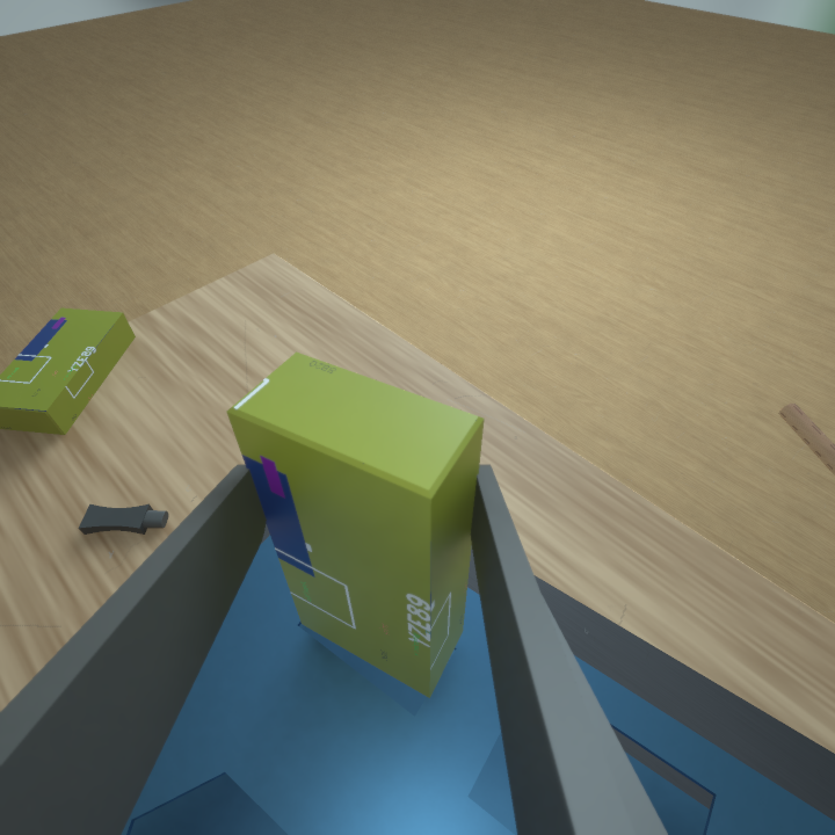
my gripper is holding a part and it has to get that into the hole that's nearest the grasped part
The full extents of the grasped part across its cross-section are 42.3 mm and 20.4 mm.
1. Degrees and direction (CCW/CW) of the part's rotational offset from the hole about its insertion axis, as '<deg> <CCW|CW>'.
6 CCW
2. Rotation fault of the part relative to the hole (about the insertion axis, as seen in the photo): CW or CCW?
CCW
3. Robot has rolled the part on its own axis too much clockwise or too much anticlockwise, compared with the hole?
anticlockwise
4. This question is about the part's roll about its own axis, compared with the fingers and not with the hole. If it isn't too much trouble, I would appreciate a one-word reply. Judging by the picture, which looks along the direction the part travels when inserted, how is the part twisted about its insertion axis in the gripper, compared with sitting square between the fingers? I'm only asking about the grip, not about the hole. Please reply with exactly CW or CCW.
CW
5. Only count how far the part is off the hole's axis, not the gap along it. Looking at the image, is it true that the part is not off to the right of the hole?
No
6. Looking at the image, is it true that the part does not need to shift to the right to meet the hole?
Yes
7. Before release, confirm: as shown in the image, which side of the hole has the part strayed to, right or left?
Right
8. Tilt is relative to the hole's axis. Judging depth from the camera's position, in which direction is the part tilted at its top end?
Away from the camera's position
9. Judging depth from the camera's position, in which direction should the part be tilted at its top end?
Toward the camera's position
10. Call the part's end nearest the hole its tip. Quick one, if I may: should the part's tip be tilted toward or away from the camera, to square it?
Away
